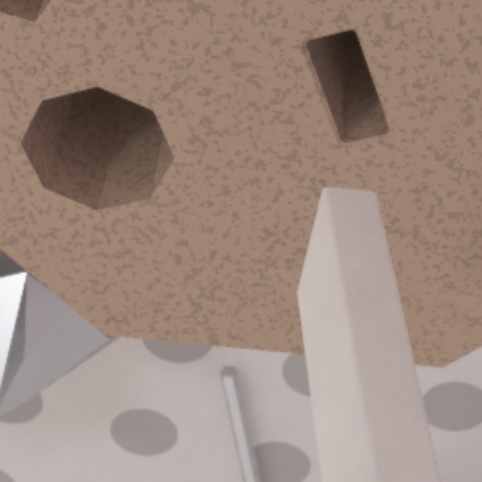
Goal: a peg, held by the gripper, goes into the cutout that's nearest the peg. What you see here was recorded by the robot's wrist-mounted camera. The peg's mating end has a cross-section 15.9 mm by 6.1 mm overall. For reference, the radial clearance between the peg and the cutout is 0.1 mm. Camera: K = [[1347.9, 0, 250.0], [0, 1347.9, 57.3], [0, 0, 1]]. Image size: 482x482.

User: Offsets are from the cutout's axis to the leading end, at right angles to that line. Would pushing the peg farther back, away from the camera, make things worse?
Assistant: Yes
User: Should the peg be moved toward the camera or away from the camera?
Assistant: toward the camera
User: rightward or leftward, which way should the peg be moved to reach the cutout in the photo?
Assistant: rightward
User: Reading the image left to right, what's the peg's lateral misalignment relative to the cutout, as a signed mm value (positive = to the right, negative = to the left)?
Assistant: -1.2 mm
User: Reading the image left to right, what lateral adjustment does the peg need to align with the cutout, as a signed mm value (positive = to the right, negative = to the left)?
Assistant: +1.2 mm
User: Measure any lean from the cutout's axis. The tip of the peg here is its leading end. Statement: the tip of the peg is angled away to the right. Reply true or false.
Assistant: false
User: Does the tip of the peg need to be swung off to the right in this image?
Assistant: Yes.
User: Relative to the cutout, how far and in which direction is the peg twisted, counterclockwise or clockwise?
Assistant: It's twisted 28° clockwise.
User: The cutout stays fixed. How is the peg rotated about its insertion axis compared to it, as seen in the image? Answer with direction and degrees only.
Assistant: clockwise 28 degrees
